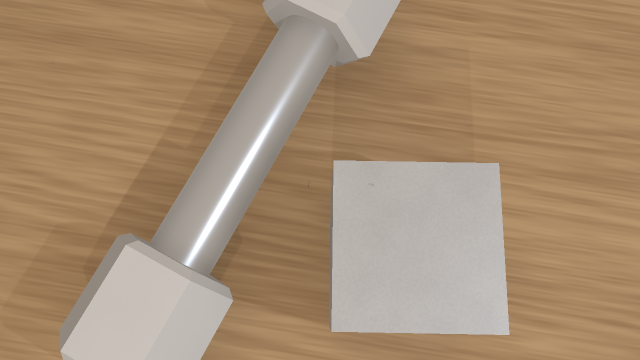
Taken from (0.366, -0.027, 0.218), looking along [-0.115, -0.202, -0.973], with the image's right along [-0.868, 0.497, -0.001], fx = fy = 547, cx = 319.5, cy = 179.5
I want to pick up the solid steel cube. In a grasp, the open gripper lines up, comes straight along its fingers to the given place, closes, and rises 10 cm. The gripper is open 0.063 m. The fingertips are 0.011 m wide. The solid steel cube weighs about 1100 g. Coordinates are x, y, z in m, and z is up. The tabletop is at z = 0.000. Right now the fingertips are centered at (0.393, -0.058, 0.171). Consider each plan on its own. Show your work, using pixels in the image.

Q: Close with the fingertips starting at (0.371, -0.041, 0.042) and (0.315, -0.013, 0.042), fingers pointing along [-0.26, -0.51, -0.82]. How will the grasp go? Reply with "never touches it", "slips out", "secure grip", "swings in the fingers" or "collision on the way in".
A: Open fingertips: (282, 277) and (479, 268)
Their height above the table: 0.042 m
Way in: a finger hits the solid steel cube at (508, 313).
Answer: collision on the way in

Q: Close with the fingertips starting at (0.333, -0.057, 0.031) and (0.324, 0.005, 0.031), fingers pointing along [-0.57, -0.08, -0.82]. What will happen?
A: Open fingertips: (358, 183) and (477, 331)
Their height above the table: 0.031 m
Way in: a finger hits the solid steel cube at (333, 190).
Answer: A finger hits the solid steel cube on the way in.
